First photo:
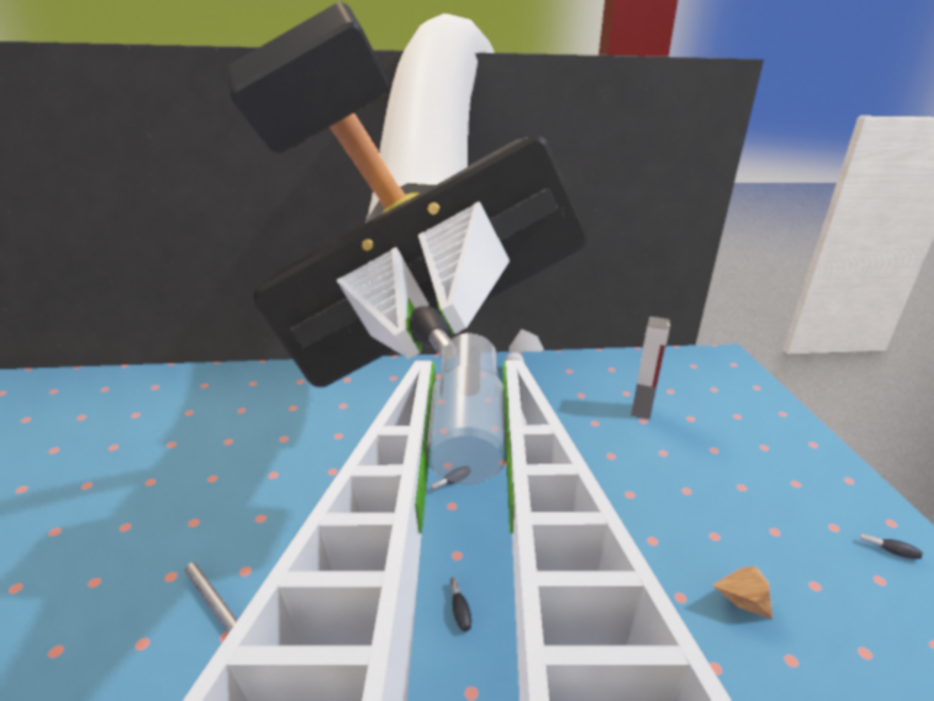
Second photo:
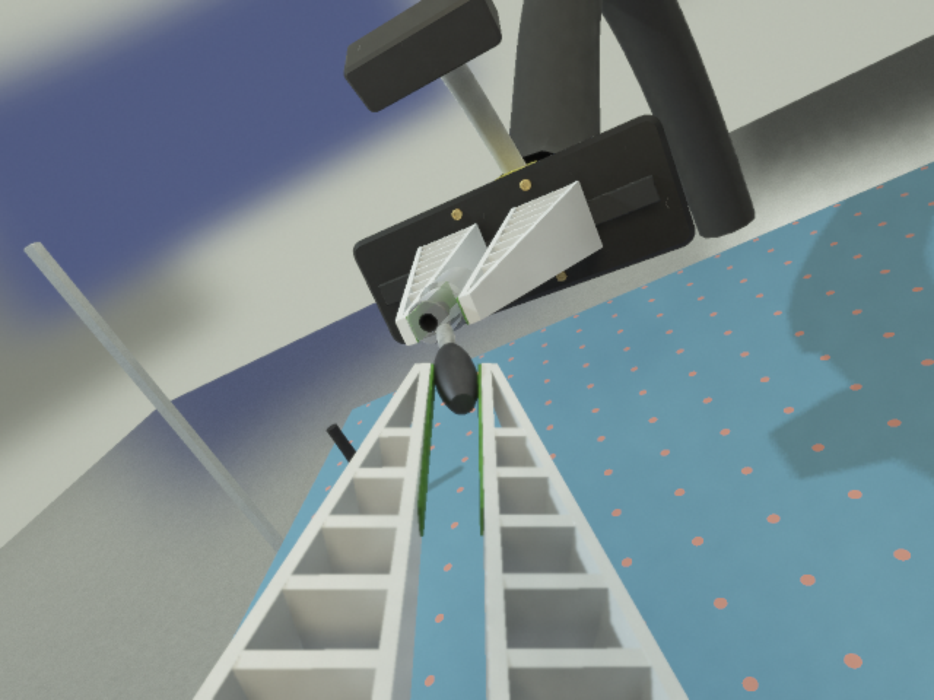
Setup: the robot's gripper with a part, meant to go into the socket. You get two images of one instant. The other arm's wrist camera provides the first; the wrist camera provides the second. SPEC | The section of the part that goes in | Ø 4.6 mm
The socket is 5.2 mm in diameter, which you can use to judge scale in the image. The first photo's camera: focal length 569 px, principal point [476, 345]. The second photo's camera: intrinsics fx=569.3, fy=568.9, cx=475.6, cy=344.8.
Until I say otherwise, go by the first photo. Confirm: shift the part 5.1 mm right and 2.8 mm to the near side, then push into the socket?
No. Tilt the part's back end 16.4° right and 18.4° to the near side, pivoting on its leading end. Then make that move, and guide it straight in.
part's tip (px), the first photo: [448, 352]
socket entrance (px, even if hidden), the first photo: [469, 354]
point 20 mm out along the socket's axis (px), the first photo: [470, 309]
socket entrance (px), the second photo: [428, 322]
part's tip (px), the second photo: [444, 330]
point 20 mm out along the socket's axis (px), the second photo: [402, 349]
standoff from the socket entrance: 4.3 mm
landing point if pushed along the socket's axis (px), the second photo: [448, 324]
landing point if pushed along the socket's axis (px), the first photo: [447, 362]
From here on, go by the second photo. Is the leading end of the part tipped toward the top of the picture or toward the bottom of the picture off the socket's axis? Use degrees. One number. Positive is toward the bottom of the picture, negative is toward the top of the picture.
-7.6
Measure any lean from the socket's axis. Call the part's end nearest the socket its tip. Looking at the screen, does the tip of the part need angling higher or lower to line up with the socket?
Lower
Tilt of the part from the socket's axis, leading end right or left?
left
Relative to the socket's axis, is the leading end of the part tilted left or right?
left
